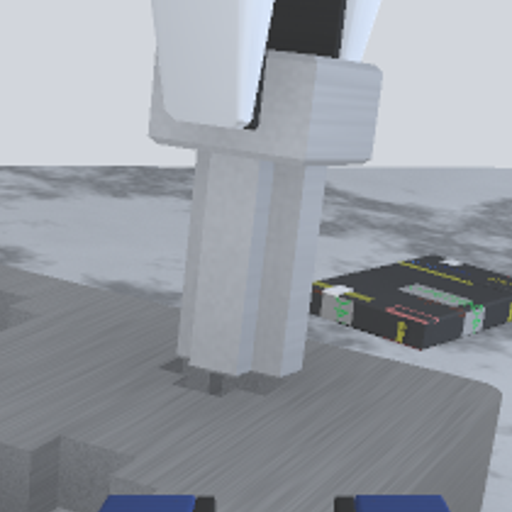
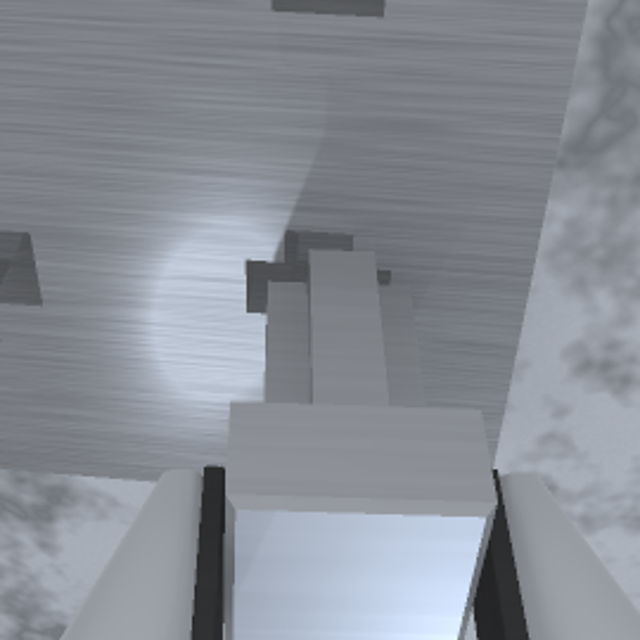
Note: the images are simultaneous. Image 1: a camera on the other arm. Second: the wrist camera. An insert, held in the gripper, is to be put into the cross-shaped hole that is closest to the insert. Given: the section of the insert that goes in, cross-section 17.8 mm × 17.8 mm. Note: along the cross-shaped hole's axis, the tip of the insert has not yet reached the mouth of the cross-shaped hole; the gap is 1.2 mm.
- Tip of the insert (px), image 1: (238, 365)
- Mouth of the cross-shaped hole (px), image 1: (223, 374)
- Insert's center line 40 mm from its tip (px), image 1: (268, 99)
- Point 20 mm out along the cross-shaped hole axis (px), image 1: (236, 247)
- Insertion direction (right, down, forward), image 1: [-0.11, 0.92, 0.38]
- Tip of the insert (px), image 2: (336, 307)
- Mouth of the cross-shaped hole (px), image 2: (317, 291)
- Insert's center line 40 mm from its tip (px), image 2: (348, 541)
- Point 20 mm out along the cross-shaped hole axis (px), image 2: (301, 398)
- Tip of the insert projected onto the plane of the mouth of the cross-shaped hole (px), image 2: (337, 301)
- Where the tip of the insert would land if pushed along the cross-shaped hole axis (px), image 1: (238, 372)

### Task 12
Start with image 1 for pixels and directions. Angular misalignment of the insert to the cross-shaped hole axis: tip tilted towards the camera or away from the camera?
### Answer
Towards

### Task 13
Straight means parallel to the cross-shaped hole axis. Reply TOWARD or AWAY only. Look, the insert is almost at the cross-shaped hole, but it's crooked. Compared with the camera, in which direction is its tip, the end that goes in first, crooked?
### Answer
TOWARD

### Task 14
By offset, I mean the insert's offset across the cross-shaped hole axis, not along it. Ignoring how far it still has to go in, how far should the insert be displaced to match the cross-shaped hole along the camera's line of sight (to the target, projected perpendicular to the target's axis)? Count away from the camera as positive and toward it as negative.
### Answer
-2 mm

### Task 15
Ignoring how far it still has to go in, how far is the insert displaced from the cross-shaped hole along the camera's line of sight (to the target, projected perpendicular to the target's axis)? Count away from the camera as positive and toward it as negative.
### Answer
+2 mm

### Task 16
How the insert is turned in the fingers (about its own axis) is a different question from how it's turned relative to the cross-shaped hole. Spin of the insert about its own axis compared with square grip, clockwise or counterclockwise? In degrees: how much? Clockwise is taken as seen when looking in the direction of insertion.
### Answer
Clockwise, 2°

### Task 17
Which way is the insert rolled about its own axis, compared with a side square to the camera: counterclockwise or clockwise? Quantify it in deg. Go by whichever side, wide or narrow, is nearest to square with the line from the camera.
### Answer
Clockwise, 26°
